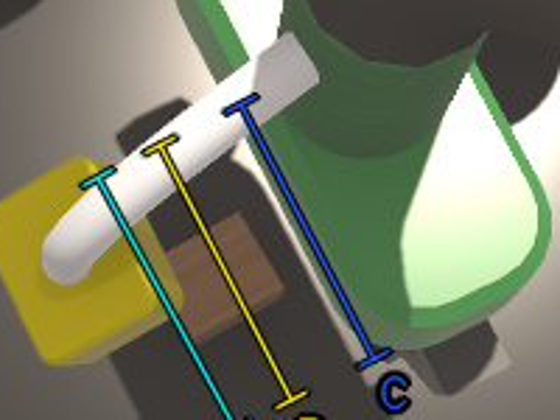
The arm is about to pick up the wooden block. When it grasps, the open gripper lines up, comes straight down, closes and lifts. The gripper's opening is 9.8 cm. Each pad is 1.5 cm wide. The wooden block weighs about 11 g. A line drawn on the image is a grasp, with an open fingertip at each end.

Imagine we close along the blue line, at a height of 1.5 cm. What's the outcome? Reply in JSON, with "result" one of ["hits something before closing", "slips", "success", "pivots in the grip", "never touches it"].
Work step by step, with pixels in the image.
Open fingertips: (240, 104) and (374, 358)
Way in: clear.
Between the pads: nothing. They close 0.9 cm to the side of it.
Answer: {"result": "never touches it"}
